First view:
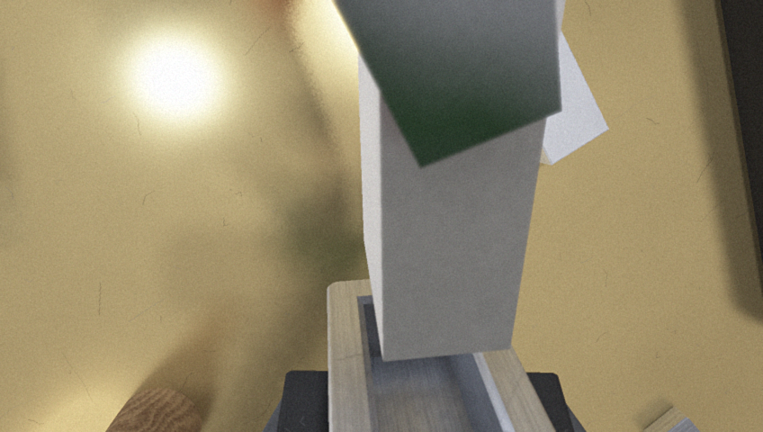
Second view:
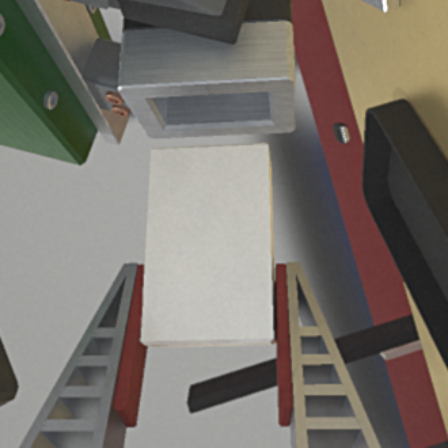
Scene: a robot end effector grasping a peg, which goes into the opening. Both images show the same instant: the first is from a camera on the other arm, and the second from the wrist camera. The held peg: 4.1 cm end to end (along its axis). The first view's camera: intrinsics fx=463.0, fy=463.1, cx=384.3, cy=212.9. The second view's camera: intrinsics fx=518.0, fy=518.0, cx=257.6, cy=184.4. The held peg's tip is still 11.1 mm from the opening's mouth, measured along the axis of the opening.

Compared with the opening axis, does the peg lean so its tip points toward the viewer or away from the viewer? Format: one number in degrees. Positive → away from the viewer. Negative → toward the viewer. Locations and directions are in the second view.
0
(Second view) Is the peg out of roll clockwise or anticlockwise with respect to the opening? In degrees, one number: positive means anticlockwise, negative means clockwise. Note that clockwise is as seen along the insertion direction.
0
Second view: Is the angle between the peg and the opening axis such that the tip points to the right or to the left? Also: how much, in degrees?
0°
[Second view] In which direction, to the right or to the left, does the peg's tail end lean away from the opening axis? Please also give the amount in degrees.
0°
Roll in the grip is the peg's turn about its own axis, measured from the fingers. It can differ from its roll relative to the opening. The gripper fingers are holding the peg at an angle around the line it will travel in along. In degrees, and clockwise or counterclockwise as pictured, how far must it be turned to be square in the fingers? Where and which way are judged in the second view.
4 degrees, clockwise
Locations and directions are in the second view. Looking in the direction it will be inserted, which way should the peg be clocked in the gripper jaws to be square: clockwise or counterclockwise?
Clockwise
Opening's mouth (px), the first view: [422, 352]
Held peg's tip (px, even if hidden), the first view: [424, 289]
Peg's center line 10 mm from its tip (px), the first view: [427, 223]
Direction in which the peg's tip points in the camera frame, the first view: [0.01, 0.88, 0.47]
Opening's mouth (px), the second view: [213, 112]
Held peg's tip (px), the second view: [214, 156]
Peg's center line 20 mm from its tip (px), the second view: [213, 242]
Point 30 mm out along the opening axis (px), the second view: [212, 238]
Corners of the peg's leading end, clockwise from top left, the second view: [155, 147], [264, 142], [268, 164], [168, 168]
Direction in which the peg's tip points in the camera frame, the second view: [-0.02, -0.94, 0.33]
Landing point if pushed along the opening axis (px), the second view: [214, 112]
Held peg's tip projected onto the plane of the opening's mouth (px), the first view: [422, 351]
